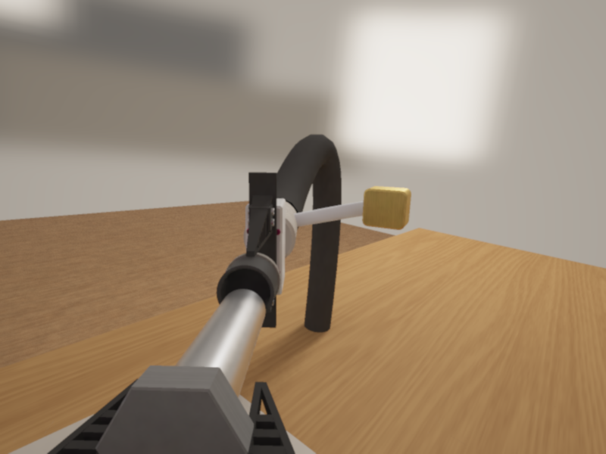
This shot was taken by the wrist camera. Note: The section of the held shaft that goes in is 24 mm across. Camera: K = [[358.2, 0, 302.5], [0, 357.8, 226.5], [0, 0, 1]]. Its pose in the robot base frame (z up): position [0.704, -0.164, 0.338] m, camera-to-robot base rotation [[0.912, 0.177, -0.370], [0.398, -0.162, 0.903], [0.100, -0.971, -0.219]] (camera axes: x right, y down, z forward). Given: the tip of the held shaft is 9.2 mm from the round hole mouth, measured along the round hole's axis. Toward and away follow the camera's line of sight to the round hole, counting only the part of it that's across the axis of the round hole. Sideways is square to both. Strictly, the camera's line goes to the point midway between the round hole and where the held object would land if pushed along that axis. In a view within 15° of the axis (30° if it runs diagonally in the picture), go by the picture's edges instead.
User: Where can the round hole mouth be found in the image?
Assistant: [245, 293]
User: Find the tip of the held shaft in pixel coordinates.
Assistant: [243, 310]
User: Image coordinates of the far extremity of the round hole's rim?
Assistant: [234, 314]
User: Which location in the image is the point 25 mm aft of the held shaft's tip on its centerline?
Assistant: [233, 329]
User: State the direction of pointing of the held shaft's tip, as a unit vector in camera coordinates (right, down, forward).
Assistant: [0.01, -0.11, 0.99]
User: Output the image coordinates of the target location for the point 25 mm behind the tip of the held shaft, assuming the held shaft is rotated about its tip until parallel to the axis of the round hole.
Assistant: [233, 330]
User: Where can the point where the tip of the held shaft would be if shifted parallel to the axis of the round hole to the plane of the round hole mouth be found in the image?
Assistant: [246, 304]
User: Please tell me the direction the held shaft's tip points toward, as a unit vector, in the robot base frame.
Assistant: [-0.38, 0.92, -0.11]
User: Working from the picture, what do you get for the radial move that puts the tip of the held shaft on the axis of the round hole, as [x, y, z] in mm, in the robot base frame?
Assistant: [-1.1, 0.2, 6.6]
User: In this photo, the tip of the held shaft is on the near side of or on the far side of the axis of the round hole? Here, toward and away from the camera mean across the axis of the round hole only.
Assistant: far side
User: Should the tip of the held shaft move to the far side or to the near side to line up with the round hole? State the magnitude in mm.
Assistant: near side, 6 mm
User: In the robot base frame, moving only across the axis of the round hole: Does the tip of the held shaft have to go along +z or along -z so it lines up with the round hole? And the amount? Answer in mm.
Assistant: +z, 7 mm
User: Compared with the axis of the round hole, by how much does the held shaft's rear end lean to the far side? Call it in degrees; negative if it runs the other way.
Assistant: -1
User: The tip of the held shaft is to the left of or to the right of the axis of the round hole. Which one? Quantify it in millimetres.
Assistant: right, 3 mm
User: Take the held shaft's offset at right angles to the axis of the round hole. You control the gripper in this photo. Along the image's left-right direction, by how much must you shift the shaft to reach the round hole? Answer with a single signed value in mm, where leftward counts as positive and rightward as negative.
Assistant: +3 mm
